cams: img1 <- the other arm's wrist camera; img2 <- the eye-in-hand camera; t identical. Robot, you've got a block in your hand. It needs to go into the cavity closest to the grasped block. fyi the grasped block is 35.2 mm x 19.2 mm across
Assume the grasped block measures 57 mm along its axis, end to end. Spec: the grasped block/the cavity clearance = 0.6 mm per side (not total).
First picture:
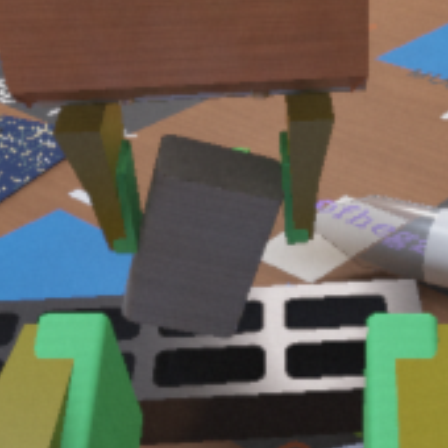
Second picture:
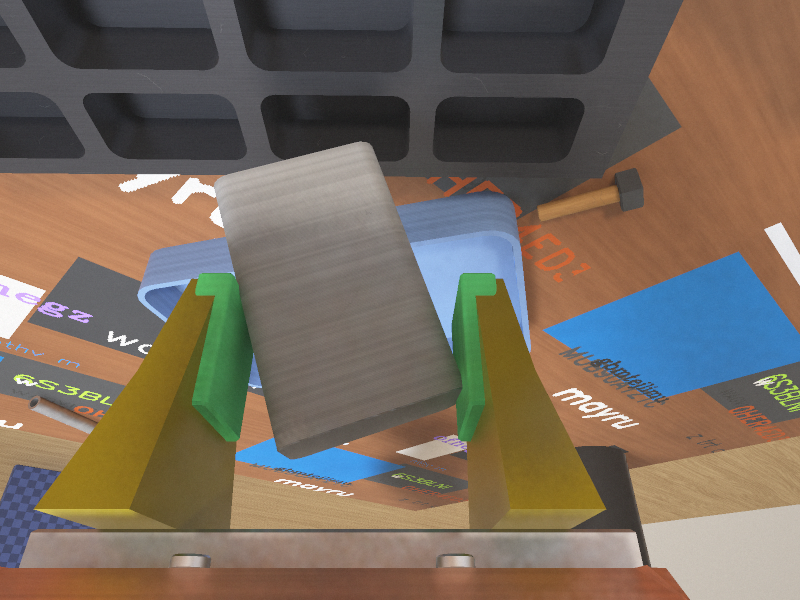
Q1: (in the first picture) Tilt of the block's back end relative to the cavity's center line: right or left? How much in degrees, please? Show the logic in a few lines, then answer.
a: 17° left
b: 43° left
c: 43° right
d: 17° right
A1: Tip at (180, 308)
50 mm back along its center line: (217, 186)
If it were straight, that would be at (160, 163)
The difference has a component of 53.4 px right
At about 3.58 px/mm, that's 53.4 / 3.58 = 14.9 mm
Its back end leans asin(14.9 / 50) = 17° that way, so its tip points left
=> d
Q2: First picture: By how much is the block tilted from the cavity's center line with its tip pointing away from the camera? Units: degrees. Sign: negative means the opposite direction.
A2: +13
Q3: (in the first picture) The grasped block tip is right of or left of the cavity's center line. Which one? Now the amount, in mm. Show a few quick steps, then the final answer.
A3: Tip at (180, 308), cavity at (209, 365)
Gap along the axis ≈ 21.3 mm
Pushed straight in, it lands at (187, 362)
Its miss has a component of 21.2 px left
Scale that way ≈ 3.1 px/mm
Offset = 21.2 / 3.1 = 6.8 mm
=> Left, 6.8 mm
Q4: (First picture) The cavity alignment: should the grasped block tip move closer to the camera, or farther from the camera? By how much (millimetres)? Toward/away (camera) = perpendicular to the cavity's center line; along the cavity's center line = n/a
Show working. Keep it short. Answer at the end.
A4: The first picture: tip at (180, 308), cavity at (209, 365)
The second picture: tip at (299, 184), cavity at (337, 130)
Let g be the gap along the axis, d the offset away from the first picture's camera, and s the offset to the right in the first picture
s ≈ -6.8 mm
In the first picture it looks 18.7 mm out along the axis: 0.79 g + 0.61 d + 0.01 s = 18.7
In the second picture it looks 12.8 mm out along the axis: 0.64 g - 0.74 d - 0.22 s = 12.8
Solving: g = 21.3 mm, d = 3.2 mm
=> Closer, 3.2 mm
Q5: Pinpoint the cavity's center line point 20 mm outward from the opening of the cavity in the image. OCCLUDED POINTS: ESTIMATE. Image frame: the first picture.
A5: (203, 315)
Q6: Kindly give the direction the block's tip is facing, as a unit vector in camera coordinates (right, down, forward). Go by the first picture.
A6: [-0.32, 0.65, 0.70]
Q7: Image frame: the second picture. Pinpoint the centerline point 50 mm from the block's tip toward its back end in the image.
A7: (364, 390)
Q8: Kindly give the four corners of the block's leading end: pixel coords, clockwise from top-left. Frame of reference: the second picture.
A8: (208, 178), (372, 137), (373, 189), (233, 226)
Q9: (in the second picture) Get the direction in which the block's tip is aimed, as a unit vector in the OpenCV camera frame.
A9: [-0.32, -0.88, 0.35]
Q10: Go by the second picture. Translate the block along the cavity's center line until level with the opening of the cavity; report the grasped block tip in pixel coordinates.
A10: (308, 122)
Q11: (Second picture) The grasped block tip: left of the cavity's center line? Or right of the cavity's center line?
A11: Left
